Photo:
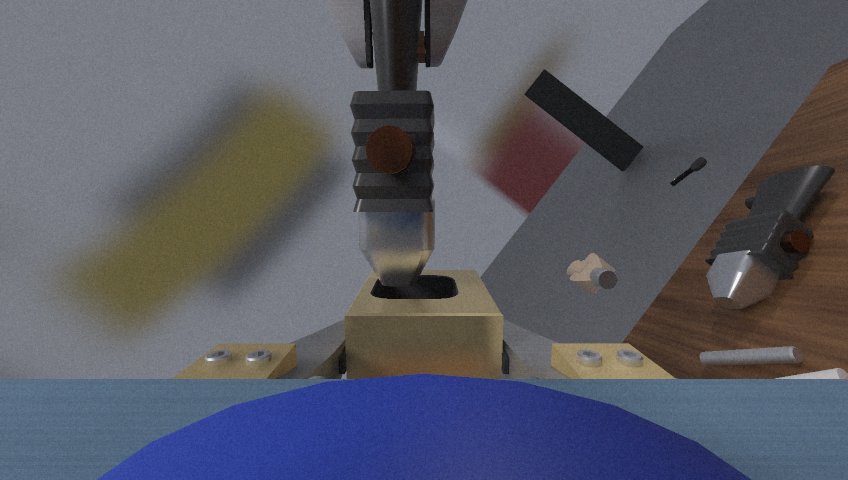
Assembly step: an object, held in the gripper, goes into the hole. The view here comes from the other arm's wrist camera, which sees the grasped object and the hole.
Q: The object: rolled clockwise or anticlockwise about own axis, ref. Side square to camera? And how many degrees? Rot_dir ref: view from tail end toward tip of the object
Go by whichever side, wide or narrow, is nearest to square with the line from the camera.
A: 6.1° clockwise
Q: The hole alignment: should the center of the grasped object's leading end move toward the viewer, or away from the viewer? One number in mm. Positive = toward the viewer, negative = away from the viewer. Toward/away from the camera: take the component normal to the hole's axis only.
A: 1.3
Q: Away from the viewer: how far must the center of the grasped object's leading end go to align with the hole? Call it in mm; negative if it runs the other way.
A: -1.3
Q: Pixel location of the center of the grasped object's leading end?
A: [399, 281]
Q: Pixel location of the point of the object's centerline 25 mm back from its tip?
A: [398, 210]
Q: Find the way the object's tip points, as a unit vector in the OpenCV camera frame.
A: [0.00, 0.99, 0.15]
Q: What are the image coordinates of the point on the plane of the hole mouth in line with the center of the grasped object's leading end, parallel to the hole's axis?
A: [399, 284]
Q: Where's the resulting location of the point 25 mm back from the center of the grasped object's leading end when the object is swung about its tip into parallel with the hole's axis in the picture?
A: [398, 210]
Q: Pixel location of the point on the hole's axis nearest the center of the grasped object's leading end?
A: [415, 282]
